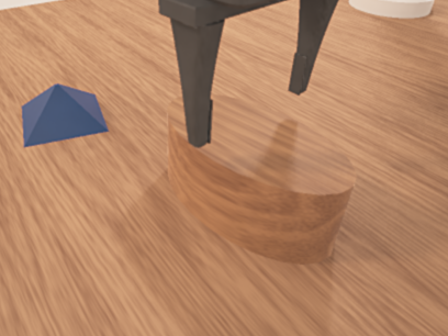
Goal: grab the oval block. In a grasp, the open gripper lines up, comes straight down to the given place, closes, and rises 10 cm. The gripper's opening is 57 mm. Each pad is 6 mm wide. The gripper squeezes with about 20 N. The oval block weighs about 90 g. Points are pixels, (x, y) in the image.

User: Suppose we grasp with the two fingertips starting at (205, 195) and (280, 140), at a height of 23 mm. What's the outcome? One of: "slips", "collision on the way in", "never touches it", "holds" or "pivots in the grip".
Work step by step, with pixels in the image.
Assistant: Way in: clear.
The fingers overlap it by 17 mm from their tips.
Width at the pads: 50 mm
Once gripped, the pads press on it head-on.
Weight: about 90 g
Center of mass: (246, 169), 3 mm horizontally from the middle of where it's gripped
The pads can hold that.
Answer: holds
